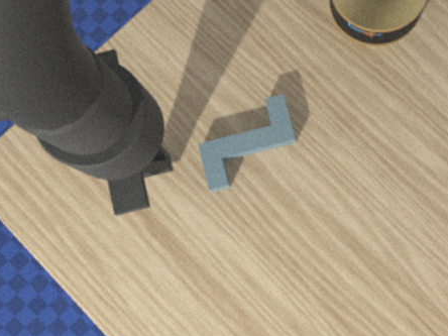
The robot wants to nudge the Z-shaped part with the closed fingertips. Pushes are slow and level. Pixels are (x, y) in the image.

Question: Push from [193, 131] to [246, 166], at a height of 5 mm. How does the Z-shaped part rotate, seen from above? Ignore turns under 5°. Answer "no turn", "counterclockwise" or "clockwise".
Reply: counterclockwise

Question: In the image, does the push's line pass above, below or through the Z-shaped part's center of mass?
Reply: Below it
